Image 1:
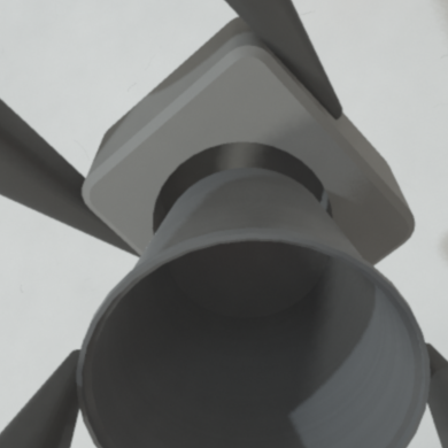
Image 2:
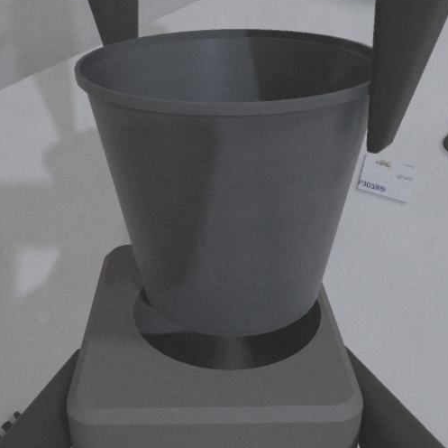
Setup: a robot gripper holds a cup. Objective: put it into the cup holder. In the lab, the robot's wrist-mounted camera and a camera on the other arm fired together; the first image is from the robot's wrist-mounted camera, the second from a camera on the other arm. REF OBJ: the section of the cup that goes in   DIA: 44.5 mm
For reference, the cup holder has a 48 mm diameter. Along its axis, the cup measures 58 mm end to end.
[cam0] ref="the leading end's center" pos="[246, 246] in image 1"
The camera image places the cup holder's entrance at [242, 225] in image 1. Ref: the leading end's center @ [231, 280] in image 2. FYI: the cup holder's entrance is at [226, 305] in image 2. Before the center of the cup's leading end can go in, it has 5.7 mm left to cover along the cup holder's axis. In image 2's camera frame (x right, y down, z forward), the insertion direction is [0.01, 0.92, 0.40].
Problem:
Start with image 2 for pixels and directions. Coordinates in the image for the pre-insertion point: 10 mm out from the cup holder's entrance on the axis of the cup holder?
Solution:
[227, 272]

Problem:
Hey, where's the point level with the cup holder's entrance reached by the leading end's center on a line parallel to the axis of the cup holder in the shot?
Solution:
[231, 299]

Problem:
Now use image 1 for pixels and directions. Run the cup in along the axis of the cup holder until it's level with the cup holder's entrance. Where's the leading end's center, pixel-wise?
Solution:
[246, 235]

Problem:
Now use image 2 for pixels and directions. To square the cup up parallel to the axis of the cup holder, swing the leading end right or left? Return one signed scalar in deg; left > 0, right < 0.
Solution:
1

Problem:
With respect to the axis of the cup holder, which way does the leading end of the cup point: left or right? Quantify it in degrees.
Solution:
1° right

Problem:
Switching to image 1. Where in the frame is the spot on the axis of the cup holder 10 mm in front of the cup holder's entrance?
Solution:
[243, 244]

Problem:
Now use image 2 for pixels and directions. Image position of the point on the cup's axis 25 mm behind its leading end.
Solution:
[231, 193]

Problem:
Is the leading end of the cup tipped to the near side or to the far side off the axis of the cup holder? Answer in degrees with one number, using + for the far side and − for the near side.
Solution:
1

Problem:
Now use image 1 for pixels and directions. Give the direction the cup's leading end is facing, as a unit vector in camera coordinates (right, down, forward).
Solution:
[-0.02, -0.37, 0.93]

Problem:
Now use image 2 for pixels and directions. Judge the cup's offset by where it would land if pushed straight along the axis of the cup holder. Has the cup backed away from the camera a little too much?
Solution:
Yes

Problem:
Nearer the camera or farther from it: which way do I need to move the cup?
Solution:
Nearer the camera.

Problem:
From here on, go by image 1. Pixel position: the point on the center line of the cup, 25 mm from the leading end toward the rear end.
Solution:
[249, 298]

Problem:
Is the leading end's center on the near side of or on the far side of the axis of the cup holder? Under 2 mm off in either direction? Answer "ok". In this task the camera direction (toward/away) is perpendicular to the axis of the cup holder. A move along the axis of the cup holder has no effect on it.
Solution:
Far side

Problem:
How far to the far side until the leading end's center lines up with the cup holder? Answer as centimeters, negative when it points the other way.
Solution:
-0.31
